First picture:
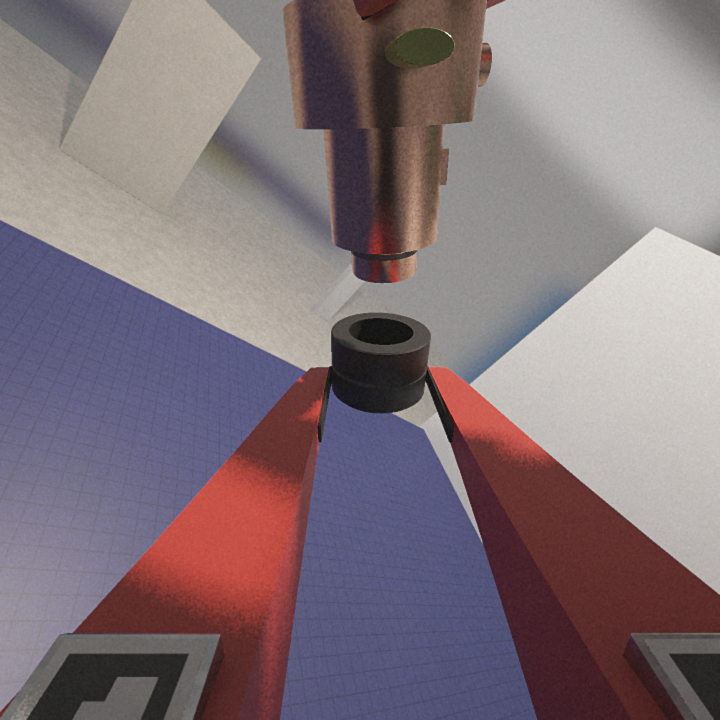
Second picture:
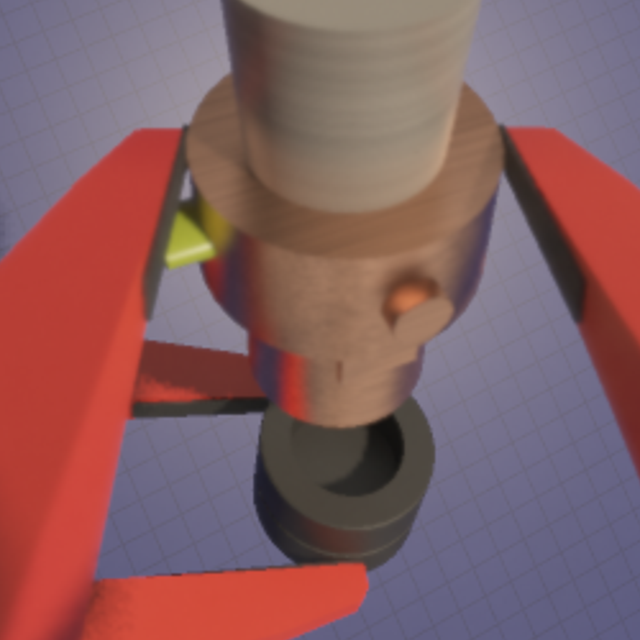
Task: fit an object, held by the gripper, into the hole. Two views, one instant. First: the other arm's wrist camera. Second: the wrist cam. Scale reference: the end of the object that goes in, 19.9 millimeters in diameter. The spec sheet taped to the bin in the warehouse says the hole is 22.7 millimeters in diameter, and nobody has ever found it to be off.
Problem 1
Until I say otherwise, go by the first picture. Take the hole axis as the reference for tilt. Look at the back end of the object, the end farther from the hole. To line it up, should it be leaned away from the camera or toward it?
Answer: Away

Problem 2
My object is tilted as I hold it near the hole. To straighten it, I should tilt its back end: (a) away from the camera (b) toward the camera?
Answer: a

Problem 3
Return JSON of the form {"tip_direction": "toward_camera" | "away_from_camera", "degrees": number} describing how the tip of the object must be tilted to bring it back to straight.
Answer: {"tip_direction": "toward_camera", "degrees": 4.8}

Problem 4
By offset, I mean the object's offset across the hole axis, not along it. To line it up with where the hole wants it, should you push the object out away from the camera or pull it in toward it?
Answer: Push out

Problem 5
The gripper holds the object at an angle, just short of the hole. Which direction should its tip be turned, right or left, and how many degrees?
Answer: Left, 3.4 degrees
